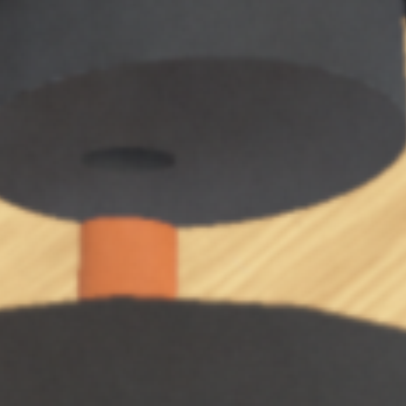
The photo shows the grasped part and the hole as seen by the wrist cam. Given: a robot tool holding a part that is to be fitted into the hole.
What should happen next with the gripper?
Tilt the part's tail end 2.3° right, pivoting on its tip. Move the part 5.3 mm farther from the camera. Then slide it straight in.
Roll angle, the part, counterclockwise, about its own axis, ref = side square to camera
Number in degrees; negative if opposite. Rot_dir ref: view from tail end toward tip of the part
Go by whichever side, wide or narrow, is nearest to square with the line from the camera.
-14.1
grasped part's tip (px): (128, 230)
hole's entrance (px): (129, 160)
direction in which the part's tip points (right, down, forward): [0.03, -0.97, 0.24]
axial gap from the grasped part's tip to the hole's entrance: 7.7 mm
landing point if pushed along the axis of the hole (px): (125, 133)
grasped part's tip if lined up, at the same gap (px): (131, 253)
